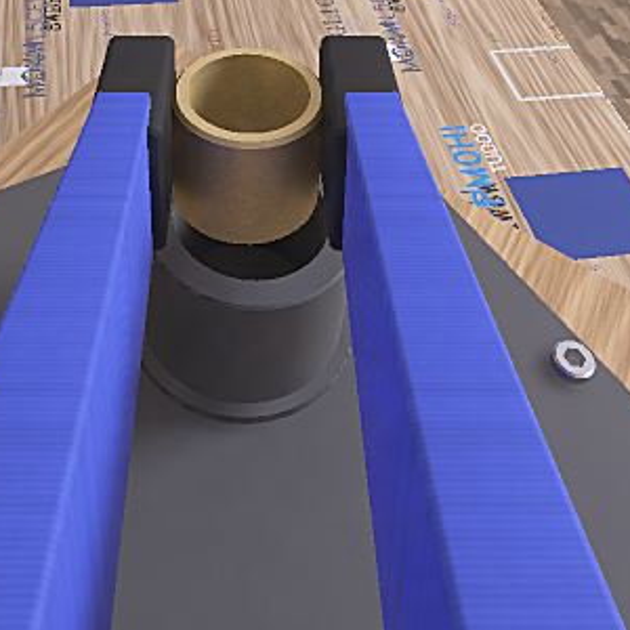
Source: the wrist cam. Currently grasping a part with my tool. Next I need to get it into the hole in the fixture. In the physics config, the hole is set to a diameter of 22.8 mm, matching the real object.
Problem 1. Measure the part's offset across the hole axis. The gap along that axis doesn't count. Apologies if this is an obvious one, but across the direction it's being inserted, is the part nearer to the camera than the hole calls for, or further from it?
nearer
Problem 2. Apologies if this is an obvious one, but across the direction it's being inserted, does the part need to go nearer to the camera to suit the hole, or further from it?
further
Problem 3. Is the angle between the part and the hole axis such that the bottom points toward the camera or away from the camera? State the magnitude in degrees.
toward, 2°
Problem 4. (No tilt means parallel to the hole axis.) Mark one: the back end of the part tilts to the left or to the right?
left
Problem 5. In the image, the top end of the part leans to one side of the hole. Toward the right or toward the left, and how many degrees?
Toward the left, 3°
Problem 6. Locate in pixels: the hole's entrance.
(251,214)
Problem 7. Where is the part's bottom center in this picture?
(245,187)
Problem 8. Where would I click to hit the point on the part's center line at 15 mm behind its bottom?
(248,103)
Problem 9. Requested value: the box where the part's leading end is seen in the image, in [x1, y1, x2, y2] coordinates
[173, 137, 317, 244]
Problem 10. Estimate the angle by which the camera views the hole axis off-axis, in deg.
41°
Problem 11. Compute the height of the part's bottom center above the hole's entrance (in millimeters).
8.0 mm
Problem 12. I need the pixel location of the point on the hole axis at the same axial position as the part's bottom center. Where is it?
(255,174)
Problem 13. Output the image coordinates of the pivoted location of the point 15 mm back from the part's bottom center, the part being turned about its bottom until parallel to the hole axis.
(253,106)
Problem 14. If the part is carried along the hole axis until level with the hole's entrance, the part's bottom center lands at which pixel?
(241,226)
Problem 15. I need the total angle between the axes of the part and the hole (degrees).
4°
